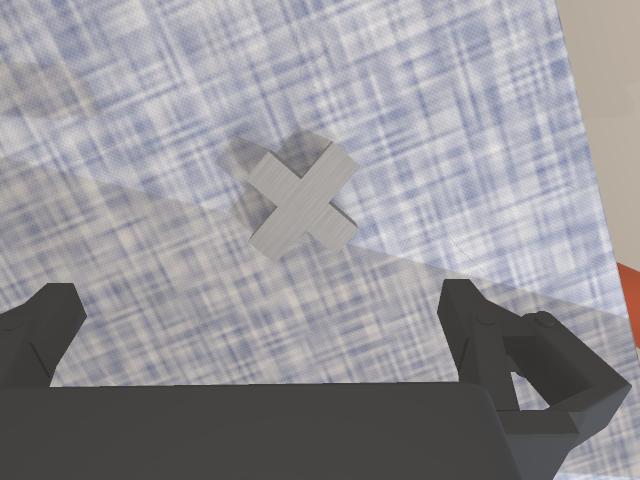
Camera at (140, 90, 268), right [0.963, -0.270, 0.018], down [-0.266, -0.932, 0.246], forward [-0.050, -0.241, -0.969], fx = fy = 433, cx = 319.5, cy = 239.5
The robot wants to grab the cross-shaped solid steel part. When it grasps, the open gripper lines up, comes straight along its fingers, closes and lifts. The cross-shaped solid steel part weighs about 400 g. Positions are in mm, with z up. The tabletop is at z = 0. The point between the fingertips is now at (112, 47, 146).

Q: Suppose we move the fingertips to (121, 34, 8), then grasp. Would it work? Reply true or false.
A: true
